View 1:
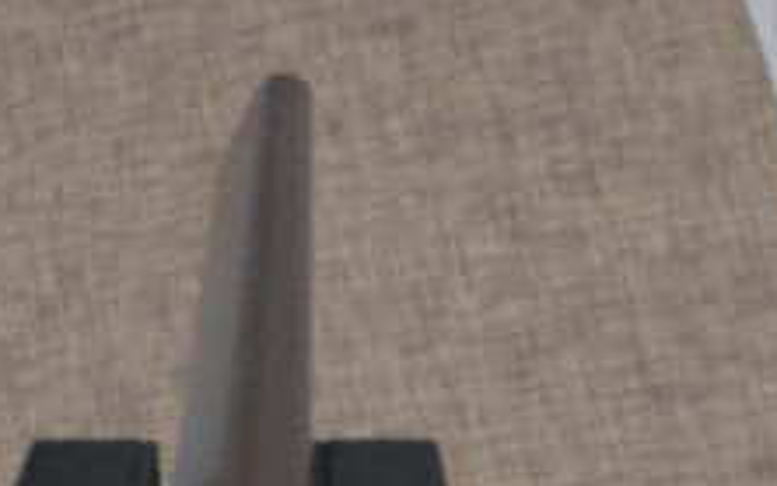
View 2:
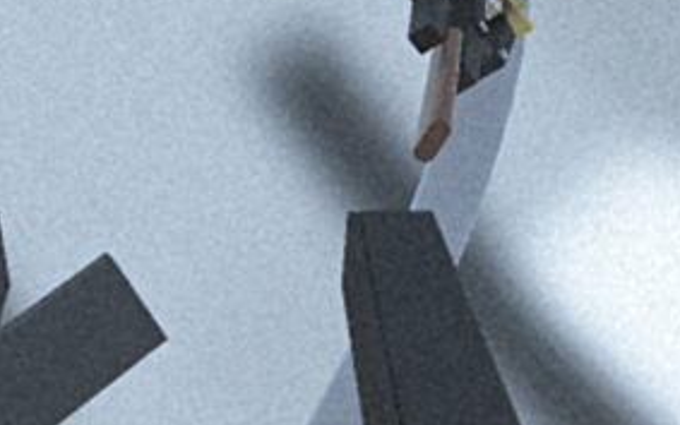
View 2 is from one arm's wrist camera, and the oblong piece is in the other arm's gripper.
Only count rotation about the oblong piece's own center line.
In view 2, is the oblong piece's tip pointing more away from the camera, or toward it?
Toward
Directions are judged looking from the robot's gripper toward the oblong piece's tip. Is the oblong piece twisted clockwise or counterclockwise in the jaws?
Clockwise
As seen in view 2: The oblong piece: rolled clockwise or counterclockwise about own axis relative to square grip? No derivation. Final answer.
Counterclockwise
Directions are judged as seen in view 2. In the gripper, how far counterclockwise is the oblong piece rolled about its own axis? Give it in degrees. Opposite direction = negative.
26
